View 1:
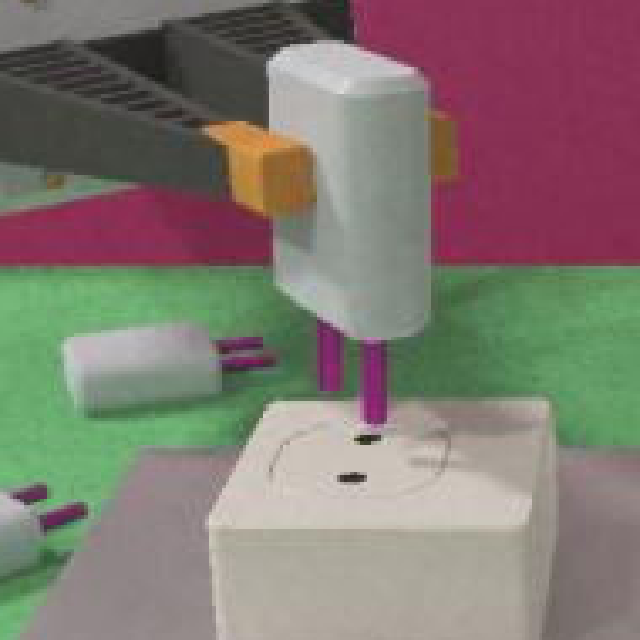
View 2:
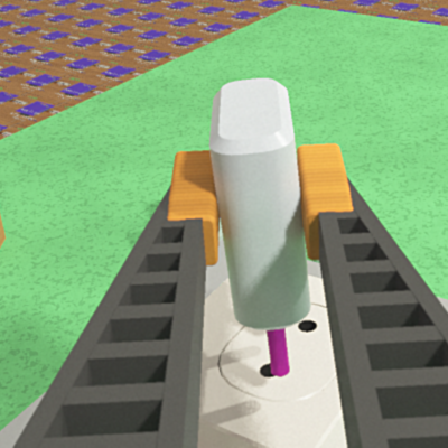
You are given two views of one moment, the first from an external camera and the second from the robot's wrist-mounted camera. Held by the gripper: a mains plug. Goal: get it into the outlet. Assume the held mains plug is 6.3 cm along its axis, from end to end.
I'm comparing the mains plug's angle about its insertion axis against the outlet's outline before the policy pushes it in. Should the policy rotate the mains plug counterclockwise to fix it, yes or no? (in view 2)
No.

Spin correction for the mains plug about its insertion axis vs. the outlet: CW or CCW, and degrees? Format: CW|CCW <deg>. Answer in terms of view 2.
CW 33

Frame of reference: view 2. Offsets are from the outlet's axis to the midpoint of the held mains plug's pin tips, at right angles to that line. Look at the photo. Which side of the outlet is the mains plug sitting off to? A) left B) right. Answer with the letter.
A

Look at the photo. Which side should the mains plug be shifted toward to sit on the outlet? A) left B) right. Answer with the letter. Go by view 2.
B

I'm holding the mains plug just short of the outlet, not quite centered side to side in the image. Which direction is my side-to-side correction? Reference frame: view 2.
Rightward.

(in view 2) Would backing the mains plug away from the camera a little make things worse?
No

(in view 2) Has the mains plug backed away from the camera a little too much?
No

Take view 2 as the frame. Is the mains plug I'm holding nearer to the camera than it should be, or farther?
It's nearer than it should be.

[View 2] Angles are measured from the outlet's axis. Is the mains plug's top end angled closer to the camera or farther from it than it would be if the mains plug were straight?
It's angled farther from the camera.

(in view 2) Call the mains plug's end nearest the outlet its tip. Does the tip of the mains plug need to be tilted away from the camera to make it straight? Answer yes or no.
yes

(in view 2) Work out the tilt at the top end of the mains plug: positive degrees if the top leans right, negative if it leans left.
-2°
